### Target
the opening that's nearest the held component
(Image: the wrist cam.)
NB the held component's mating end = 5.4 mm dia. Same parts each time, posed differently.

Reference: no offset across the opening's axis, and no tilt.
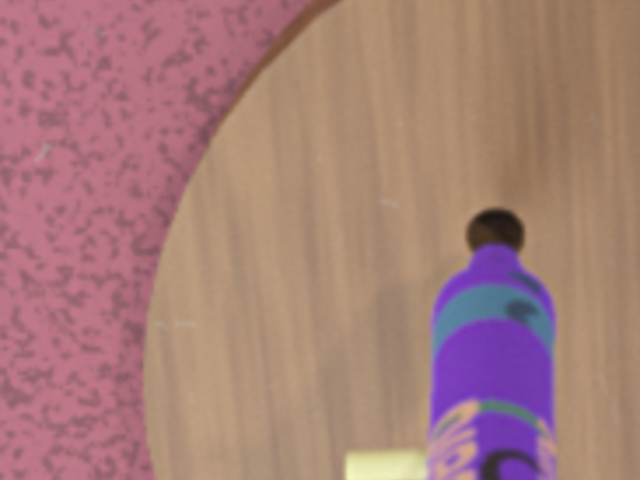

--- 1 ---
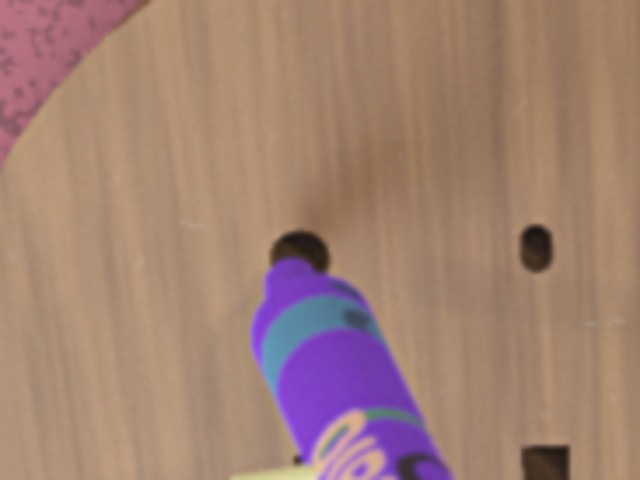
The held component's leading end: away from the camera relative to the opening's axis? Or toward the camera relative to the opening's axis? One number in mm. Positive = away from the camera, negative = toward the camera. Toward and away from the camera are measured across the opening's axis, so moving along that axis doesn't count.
0.3
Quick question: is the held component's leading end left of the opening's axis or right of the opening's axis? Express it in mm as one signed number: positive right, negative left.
-0.2
